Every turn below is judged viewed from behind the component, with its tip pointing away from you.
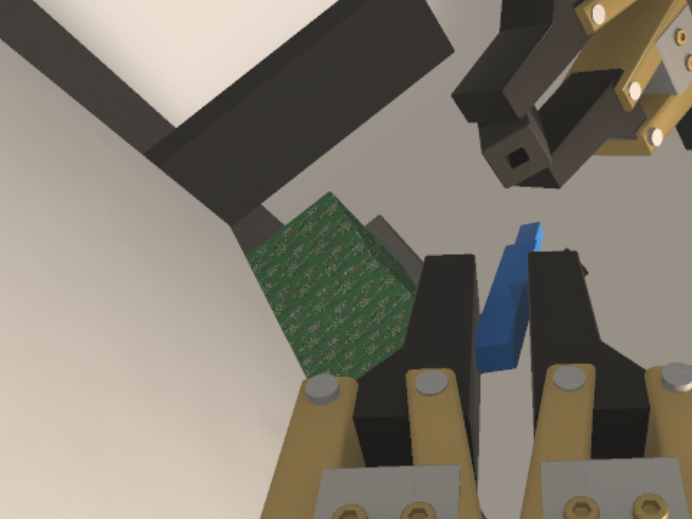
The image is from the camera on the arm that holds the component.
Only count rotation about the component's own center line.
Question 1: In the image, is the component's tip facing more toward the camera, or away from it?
Away

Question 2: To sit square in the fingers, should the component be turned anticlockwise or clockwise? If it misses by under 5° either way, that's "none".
Clockwise

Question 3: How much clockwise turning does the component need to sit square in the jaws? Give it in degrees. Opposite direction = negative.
15.1
